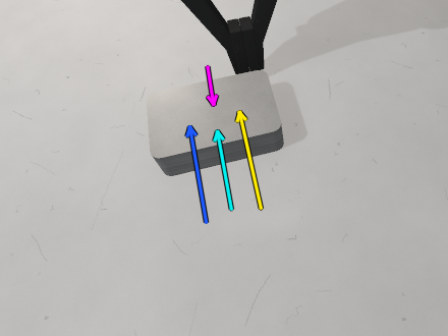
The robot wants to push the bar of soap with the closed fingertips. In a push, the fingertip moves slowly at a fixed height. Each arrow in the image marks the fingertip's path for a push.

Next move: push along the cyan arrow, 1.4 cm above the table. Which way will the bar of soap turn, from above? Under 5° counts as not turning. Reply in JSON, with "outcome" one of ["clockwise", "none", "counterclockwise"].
{"outcome": "none"}
